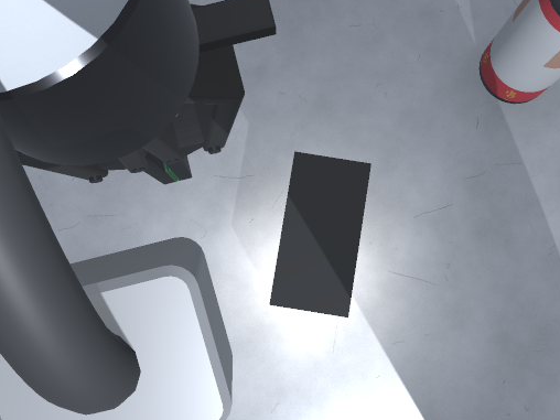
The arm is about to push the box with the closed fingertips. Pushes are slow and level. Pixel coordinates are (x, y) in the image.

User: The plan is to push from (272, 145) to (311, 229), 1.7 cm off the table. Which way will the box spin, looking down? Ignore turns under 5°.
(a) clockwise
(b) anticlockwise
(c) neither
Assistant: a
